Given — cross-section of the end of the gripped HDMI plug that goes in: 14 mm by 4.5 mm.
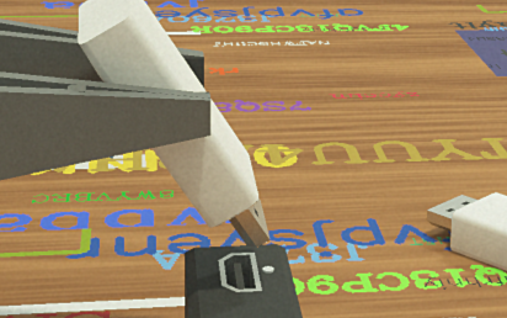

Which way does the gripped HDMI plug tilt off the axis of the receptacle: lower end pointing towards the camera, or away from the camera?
away
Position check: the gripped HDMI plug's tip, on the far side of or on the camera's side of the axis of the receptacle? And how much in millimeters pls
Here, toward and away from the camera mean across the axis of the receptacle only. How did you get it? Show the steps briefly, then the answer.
Lower end at (255, 226), receptacle at (239, 272)
Gap along the axis ≈ 8.9 mm
Pushed straight in, it lands at (254, 271)
Its miss has a component of 0.7 px away from the camera
Scale that way ≈ 2.34 px/mm
Offset = 0.7 / 2.34 = 0.3 mm
Answer: 0.3 mm to the far side
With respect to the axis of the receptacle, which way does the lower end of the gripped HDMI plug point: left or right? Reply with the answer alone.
right
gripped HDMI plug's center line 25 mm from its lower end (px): (184, 125)
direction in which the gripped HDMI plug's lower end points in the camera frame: [0.45, 0.77, 0.44]
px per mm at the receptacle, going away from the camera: 2.3
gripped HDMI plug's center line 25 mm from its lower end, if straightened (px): (256, 96)
